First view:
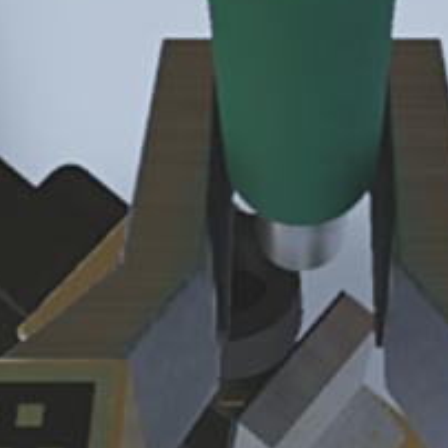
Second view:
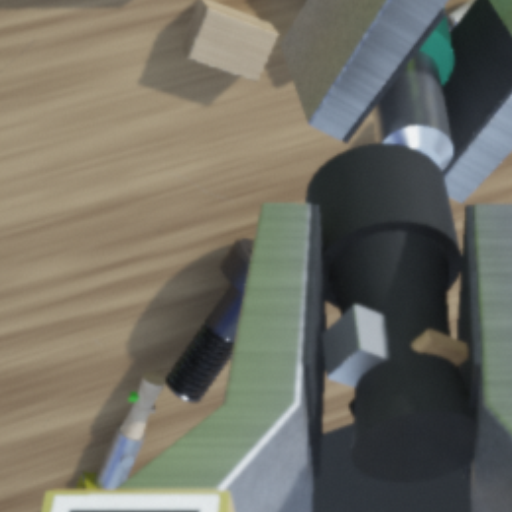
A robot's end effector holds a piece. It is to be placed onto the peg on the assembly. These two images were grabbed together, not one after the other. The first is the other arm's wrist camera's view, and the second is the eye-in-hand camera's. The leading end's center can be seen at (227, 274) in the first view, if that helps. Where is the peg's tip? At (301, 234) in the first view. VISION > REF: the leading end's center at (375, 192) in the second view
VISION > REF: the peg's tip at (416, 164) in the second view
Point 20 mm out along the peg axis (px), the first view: (301, 293)
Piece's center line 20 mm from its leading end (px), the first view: (238, 329)
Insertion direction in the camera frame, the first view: [0.00, -0.43, -0.90]
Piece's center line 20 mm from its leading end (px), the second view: (395, 312)
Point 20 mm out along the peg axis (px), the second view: (433, 273)
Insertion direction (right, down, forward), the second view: [-0.10, -0.80, 0.59]
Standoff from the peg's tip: 11.0 mm
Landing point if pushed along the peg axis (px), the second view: (368, 133)
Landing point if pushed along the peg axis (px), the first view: (222, 240)

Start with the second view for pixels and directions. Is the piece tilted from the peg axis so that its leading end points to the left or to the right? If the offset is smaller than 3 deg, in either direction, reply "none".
none

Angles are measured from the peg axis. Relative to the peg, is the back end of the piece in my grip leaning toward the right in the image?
Yes

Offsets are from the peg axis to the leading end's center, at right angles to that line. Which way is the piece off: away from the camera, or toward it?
toward

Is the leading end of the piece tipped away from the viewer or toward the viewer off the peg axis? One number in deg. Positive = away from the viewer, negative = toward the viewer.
0

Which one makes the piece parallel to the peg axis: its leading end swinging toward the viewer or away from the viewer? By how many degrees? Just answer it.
0 deg

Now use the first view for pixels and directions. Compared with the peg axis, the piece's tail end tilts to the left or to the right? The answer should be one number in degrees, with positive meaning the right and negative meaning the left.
1
